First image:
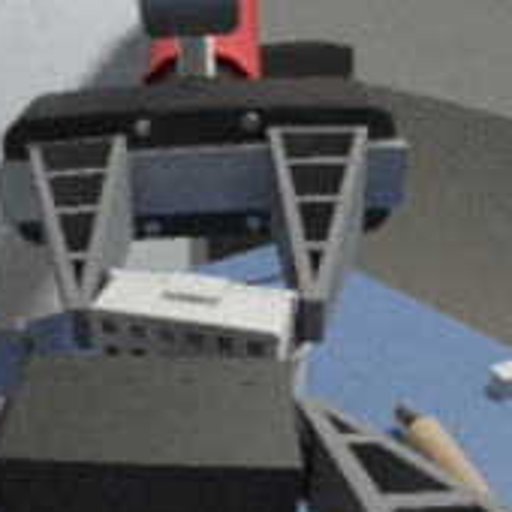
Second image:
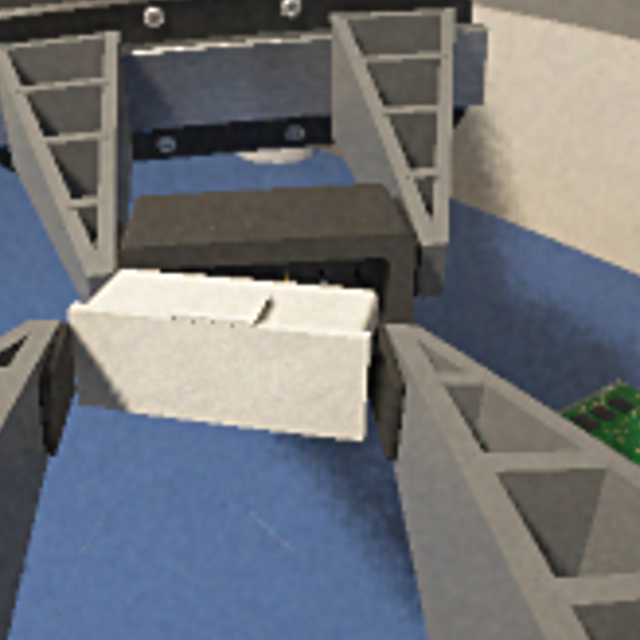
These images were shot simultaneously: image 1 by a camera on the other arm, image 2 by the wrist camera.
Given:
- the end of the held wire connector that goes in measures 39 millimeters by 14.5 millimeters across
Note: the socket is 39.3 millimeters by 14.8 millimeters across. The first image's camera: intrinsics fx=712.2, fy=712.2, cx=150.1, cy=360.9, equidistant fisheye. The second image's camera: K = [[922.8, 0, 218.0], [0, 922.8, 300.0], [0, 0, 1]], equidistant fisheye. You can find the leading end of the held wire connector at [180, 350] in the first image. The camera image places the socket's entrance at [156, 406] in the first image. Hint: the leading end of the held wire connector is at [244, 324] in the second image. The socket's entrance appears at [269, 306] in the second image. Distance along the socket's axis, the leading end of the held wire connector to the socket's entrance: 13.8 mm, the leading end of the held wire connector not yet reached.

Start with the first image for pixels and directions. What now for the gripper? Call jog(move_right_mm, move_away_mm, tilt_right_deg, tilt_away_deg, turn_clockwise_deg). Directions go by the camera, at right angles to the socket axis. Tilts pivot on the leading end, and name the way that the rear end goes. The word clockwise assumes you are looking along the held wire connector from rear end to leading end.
jog(-4.0, 3.7, -16, 1, -2)
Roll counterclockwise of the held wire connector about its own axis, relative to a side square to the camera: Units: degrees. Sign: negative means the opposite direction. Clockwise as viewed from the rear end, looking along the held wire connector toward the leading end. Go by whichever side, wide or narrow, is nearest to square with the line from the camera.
-25
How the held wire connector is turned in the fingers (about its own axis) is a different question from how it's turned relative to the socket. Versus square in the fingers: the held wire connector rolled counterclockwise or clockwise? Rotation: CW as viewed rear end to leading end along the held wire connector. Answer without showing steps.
Counterclockwise
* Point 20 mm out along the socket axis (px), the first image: [161, 347]
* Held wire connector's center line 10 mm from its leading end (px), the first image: [195, 324]
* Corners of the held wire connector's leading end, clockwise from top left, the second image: [116, 267], [378, 290], [374, 381], [123, 354]
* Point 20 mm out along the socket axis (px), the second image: [275, 363]
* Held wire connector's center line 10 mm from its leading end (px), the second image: [225, 354]
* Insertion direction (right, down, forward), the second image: [0.01, -0.40, 0.92]
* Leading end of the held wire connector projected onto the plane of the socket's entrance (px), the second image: [242, 287]
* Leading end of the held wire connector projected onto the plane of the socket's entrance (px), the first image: [178, 392]
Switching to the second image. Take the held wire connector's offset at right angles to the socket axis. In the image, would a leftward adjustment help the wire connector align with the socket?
No
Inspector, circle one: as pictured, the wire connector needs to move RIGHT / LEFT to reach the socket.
Right
